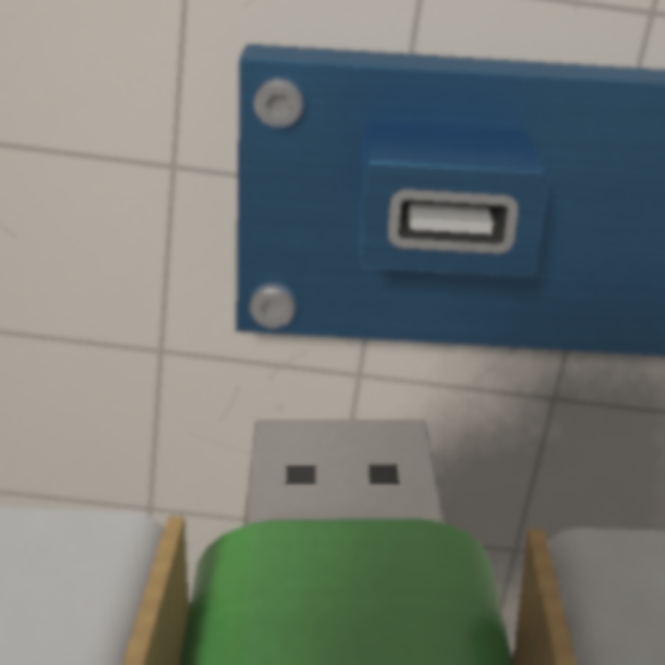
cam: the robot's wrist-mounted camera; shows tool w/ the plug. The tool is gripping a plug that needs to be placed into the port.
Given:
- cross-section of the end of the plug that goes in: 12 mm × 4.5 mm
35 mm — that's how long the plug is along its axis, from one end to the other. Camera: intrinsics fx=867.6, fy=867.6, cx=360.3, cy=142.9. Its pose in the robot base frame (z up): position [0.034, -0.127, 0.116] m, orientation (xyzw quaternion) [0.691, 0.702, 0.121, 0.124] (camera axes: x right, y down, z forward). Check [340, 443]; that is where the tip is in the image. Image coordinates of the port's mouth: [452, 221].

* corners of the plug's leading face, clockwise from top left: [254, 417], [426, 416], [422, 468], [255, 469]
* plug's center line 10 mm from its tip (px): [342, 555]
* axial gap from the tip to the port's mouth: 42.6 mm
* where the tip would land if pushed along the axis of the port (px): [350, 200]
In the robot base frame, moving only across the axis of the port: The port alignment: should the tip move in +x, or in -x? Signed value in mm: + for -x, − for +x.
-2.5
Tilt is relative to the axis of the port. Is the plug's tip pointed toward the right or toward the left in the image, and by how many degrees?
Toward the left, 2.6°
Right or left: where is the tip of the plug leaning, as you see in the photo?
left
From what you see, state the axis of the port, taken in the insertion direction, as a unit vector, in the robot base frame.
[0.00, 0.00, -1.00]
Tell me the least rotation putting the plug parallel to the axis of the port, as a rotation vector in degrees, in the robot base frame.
[3, 0, 0]
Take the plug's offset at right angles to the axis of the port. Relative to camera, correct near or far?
Far
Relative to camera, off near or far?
Near
